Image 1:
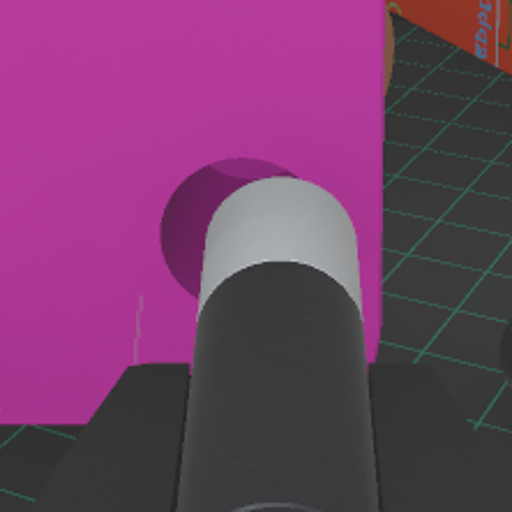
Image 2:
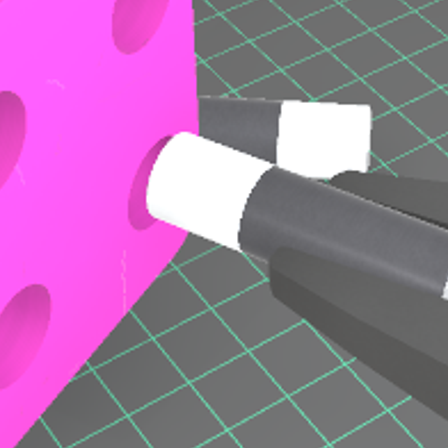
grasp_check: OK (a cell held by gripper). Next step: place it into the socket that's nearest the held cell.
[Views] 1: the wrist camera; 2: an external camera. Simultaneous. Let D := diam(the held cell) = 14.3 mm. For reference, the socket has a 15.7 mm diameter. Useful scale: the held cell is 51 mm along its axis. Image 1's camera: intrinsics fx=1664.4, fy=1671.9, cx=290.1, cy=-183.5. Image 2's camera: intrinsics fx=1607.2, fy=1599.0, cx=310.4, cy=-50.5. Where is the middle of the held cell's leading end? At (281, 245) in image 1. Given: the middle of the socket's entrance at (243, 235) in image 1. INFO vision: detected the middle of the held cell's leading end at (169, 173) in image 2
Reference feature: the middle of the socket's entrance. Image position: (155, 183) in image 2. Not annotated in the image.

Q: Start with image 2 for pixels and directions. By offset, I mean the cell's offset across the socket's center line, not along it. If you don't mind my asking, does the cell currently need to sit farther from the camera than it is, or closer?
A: closer
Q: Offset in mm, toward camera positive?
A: -3.1 mm
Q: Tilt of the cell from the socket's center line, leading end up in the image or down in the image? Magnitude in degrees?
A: Up, 0.1°
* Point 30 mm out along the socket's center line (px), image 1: (231, 414)
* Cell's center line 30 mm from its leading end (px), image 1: (278, 427)
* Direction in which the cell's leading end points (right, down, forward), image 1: [0.00, -0.21, 0.98]
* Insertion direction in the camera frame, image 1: [0.00, -0.21, 0.98]
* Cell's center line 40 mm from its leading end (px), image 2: (397, 262)
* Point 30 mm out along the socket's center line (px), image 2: (325, 249)
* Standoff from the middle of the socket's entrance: 0.2 mm
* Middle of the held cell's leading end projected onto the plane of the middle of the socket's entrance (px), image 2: (168, 173)
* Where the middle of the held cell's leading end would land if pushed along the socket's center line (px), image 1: (281, 245)
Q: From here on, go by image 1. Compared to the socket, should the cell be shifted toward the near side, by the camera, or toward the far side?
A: Toward the near side, 0.8 mm.
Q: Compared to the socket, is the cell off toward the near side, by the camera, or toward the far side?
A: Toward the far side, 0.8 mm.
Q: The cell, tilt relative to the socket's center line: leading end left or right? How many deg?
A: Left, 0.1°
